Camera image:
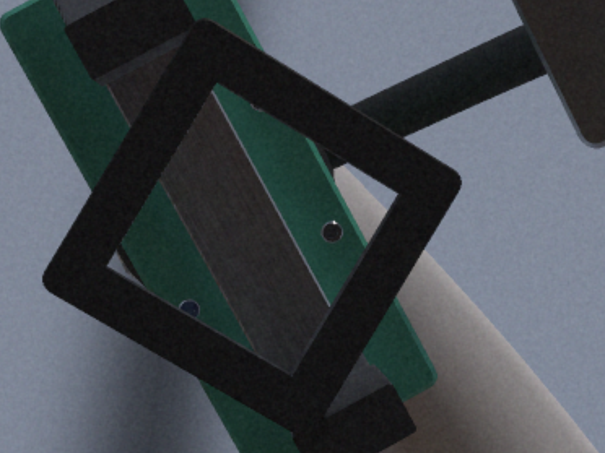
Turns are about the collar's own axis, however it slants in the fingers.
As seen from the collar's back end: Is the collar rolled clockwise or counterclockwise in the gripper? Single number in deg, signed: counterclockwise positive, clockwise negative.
-30
